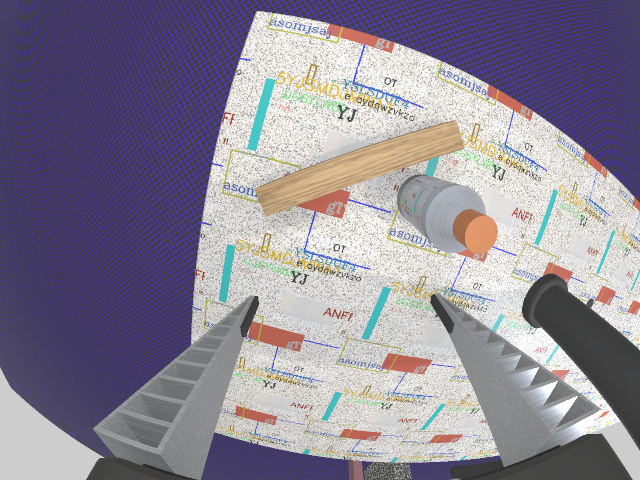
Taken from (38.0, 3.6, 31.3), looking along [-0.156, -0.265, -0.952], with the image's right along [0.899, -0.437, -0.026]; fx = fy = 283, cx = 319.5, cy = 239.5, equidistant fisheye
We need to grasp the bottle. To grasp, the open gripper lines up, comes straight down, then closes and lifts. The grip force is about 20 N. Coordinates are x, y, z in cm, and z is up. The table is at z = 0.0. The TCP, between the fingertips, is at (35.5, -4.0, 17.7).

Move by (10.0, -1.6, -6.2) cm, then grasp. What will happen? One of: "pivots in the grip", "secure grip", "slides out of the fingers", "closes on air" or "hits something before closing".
secure grip

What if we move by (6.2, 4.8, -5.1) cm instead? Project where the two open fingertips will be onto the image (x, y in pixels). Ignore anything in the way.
(322, 165) and (461, 170)

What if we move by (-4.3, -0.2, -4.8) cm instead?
(227, 290) and (356, 292)

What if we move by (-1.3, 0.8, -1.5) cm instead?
(240, 285) and (400, 285)

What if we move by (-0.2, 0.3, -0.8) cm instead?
(255, 290) and (421, 289)

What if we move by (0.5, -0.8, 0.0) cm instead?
(273, 308) and (441, 305)

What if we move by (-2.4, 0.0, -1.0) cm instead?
(231, 304) and (390, 306)

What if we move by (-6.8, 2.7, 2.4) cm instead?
(133, 319) and (298, 333)

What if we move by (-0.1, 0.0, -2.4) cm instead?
(265, 282) and (416, 280)
